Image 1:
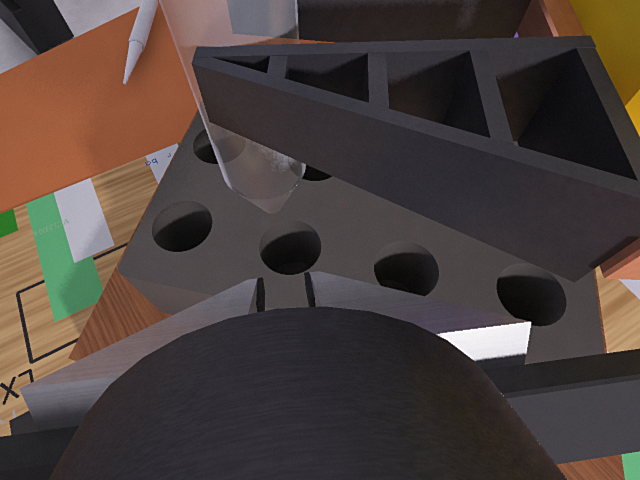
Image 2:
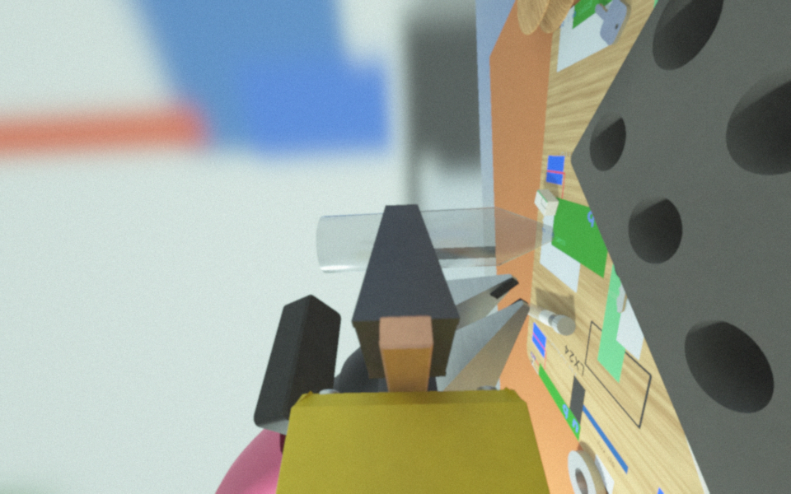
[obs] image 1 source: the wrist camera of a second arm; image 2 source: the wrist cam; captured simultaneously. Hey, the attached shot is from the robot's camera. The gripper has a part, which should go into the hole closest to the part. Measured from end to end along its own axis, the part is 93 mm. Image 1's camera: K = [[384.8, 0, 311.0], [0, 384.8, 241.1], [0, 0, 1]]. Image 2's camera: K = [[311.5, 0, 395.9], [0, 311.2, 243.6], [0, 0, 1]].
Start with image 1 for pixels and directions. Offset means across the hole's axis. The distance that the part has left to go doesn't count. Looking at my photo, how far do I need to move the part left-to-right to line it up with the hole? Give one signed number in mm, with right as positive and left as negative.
+4 mm
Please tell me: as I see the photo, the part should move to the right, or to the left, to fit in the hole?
To the right
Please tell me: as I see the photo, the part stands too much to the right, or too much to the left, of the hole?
Too much to the left
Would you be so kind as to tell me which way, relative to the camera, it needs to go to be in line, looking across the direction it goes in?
Away from the camera
